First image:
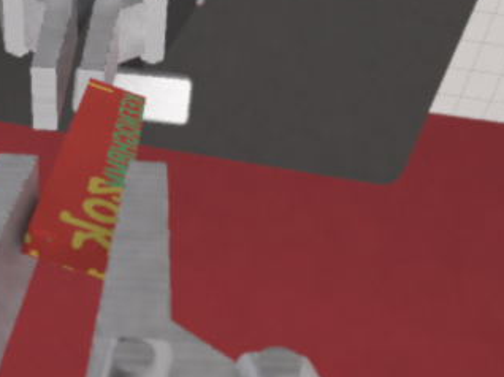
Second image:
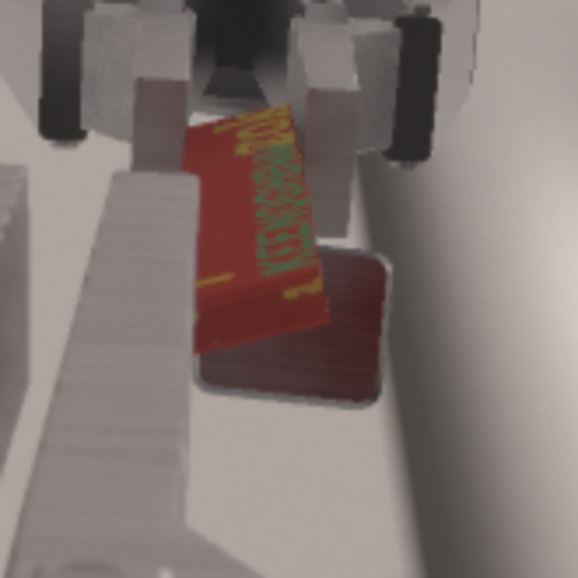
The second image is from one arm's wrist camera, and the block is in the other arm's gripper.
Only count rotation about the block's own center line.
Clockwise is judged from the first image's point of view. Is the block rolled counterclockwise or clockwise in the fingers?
Clockwise
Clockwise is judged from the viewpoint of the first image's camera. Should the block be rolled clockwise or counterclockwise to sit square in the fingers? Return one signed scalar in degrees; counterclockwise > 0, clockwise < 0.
17
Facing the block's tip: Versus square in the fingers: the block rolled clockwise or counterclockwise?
Counterclockwise
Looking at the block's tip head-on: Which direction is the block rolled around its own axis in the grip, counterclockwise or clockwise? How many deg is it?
17° counterclockwise
